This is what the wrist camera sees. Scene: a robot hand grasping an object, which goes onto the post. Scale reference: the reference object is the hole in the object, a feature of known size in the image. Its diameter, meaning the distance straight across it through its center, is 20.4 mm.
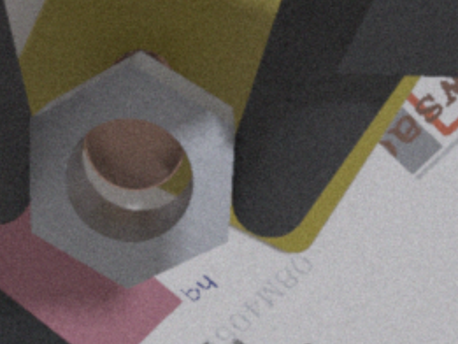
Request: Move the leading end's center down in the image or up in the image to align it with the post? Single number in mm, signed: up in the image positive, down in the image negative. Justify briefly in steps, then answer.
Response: Leading end at (138, 156), post at (134, 143)
Gap along the axis ≈ 6.2 mm
Pushed straight on, it lands at (139, 147)
Its miss has a component of 4.5 px down in the image
Scale that way ≈ 5.23 px/mm
Offset = 4.5 / 5.23 = 0.9 mm
Answer: 0.9
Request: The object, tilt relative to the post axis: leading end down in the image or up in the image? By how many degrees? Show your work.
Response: Leading end at (138, 156)
10 mm back along its center line: (133, 170)
If it were straight, that would be at (137, 171)
The difference has a component of 0.7 px up in the image
At about 5.79 px/mm, that's 0.7 / 5.79 = 0.1 mm
Its back end leans asin(0.1 / 10) = 1° that way, so its leading end points down in the image
Answer: Down, 1°
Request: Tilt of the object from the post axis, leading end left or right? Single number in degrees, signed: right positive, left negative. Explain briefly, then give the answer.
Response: Leading end at (138, 156)
10 mm back along its center line: (133, 170)
If it were straight, that would be at (137, 171)
The difference has a component of 4.2 px left
At about 6.0 px/mm, that's 4.2 / 6.0 = 0.7 mm
Its back end leans asin(0.7 / 10) = 4° that way, so its leading end points right
Answer: 4
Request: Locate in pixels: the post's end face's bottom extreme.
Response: (134, 189)
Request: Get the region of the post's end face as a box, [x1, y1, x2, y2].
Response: [86, 94, 183, 189]
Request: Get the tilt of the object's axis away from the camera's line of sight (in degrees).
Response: 15°
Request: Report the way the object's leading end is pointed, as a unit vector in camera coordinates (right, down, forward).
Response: [0.12, -0.32, 0.94]
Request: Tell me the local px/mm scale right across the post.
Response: 5.4
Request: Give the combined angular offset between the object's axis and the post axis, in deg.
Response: 4°
